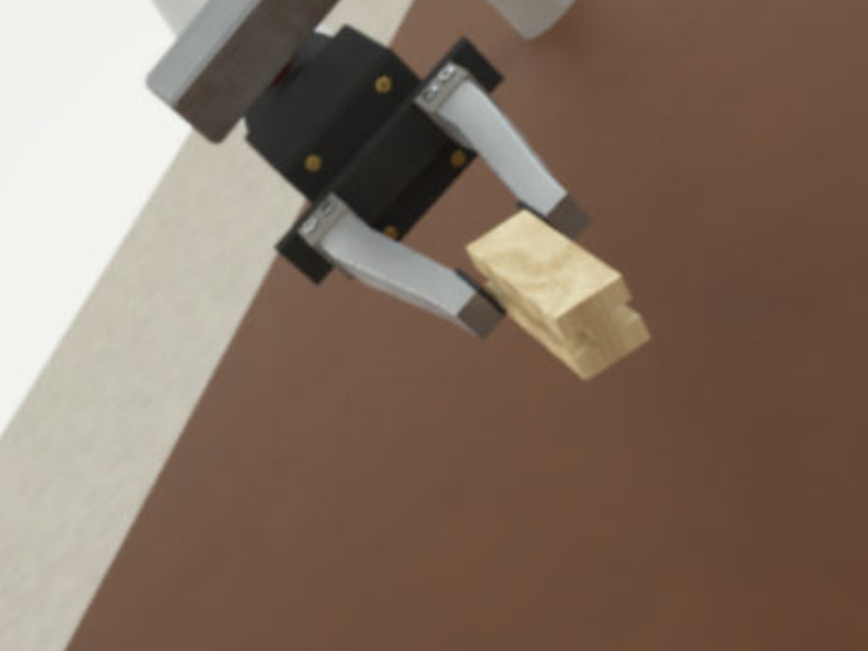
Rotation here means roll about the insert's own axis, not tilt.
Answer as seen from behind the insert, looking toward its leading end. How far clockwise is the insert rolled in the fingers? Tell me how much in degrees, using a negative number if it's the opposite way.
-17

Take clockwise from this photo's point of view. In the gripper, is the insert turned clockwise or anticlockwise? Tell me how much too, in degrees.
Clockwise, 17°

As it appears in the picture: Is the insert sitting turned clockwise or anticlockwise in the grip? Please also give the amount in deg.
Clockwise, 17°

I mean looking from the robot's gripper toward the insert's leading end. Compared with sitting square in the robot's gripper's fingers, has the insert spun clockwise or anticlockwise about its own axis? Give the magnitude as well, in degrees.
Anticlockwise, 17°
